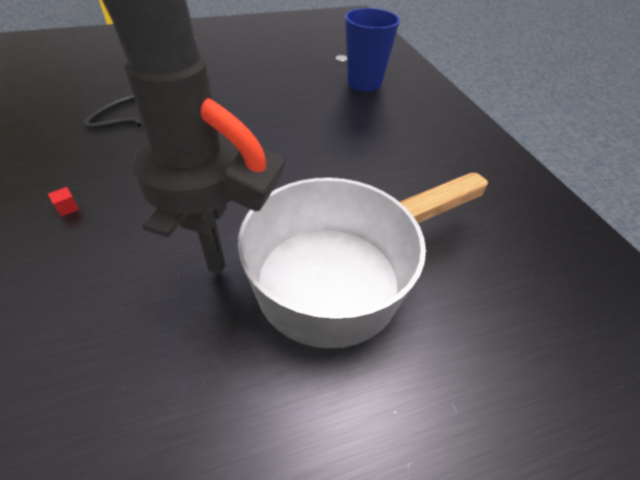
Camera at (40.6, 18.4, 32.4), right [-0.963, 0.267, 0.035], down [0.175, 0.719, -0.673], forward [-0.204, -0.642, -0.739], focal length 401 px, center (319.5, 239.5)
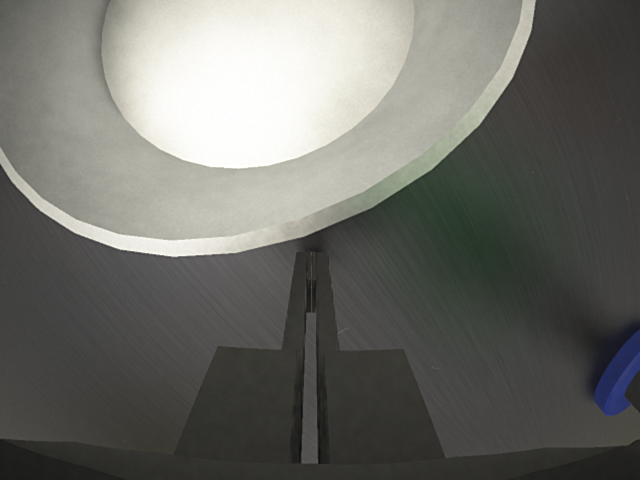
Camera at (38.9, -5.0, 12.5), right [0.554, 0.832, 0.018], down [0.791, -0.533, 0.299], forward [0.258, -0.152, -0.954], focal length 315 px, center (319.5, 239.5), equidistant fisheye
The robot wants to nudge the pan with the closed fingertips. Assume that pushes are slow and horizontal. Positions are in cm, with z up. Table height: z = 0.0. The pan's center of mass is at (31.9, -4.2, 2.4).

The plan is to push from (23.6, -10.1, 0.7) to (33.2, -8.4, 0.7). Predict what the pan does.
It slides, and turns counterclockwise by about 30° (seen from above).
